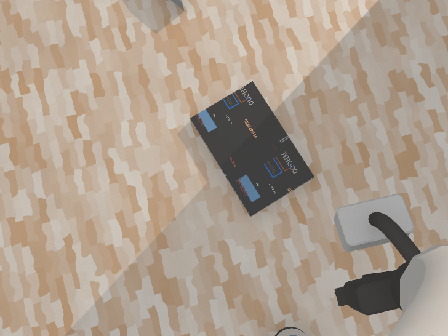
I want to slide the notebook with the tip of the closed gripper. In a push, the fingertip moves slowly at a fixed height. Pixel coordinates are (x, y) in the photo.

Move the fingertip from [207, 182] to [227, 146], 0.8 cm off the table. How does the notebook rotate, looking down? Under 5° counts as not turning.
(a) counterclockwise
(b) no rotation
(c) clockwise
c
